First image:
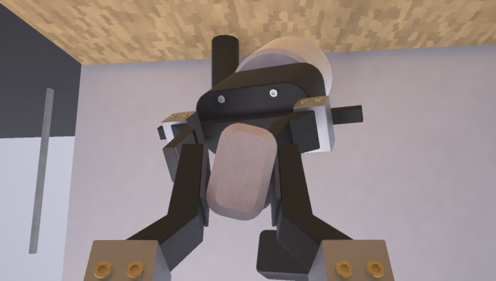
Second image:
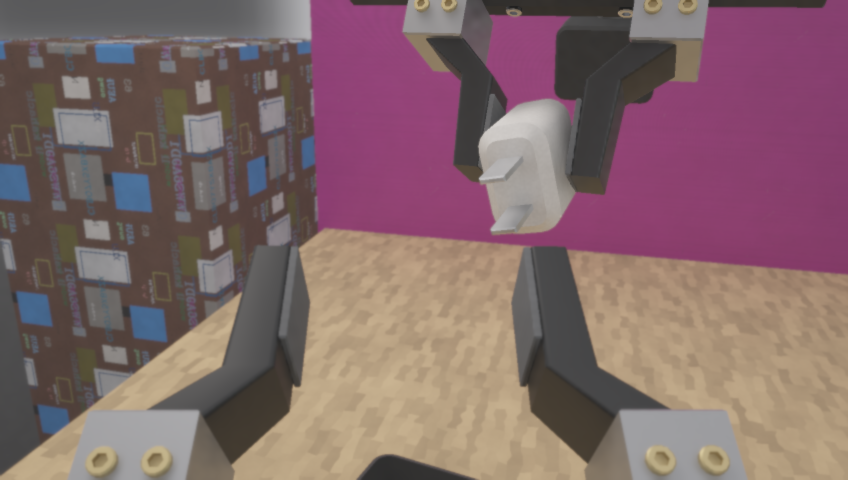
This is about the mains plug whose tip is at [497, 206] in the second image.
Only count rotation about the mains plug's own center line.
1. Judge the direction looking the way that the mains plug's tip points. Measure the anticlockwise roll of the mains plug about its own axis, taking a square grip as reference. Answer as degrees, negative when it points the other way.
-13
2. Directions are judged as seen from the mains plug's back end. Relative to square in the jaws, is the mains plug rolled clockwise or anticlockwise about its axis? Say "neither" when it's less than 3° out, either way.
Clockwise
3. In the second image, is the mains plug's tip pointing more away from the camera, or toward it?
Toward
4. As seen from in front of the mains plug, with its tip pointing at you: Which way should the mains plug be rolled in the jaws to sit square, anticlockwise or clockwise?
Clockwise
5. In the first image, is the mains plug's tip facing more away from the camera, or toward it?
Away
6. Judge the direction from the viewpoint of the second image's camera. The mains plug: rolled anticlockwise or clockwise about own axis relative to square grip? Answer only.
Anticlockwise
